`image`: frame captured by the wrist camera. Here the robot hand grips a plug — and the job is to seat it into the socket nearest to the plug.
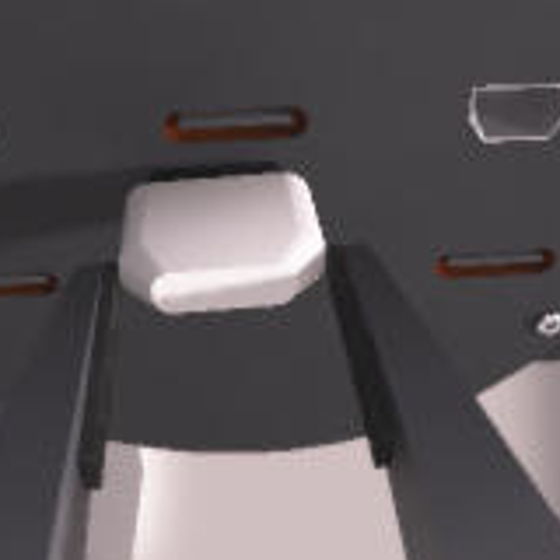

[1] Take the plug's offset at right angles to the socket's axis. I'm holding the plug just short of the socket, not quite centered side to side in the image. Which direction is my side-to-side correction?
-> Rightward.
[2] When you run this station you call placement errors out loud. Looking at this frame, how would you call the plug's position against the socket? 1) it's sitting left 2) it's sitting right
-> 1
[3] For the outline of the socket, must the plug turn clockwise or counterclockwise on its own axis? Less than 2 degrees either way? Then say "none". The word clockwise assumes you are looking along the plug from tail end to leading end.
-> none
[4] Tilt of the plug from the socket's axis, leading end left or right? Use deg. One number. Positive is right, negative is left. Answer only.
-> -3
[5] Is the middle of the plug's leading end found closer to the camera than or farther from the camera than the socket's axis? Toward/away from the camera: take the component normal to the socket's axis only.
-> Farther
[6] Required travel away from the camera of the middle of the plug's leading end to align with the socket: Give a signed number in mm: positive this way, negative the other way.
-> -8.1
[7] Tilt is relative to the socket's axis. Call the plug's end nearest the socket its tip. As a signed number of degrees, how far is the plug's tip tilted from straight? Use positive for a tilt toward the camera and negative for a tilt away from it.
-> -12°
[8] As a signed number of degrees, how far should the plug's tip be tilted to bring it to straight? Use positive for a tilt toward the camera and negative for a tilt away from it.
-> +12°
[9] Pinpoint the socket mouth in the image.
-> x=235, y=124
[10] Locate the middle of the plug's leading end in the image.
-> x=215, y=180
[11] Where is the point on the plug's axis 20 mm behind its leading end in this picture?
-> x=220, y=245
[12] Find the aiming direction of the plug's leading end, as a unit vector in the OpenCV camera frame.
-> [0.00, -0.46, 0.89]
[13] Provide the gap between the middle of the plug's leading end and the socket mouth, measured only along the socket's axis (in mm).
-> 3.0
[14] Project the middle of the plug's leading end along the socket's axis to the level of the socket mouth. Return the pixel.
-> x=215, y=168
